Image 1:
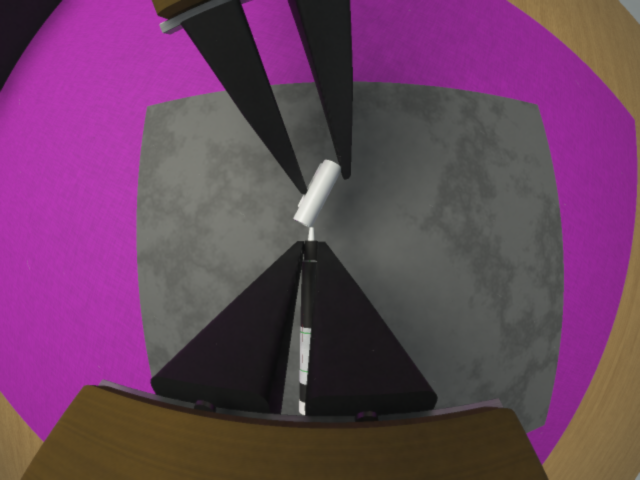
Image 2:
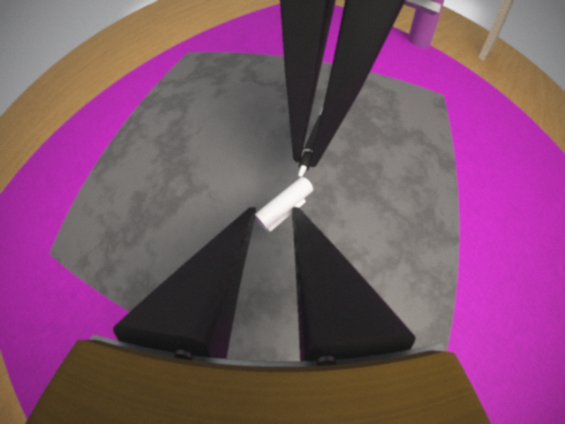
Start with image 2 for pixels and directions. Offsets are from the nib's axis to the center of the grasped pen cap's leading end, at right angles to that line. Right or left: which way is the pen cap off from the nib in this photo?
It's off to the right.

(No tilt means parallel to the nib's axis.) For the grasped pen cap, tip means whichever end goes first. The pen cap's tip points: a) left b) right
b
